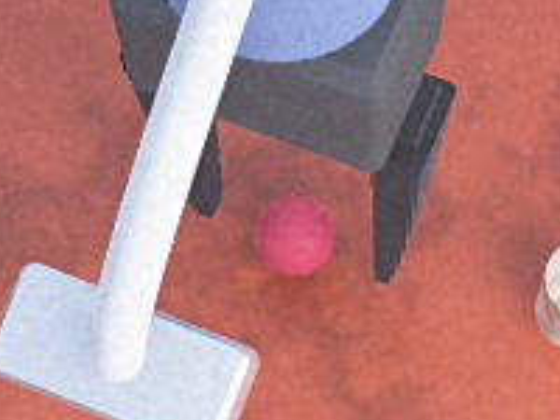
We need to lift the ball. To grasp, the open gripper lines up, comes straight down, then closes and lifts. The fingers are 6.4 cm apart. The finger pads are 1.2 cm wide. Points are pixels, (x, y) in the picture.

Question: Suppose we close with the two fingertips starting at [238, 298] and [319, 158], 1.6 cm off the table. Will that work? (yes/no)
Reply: yes
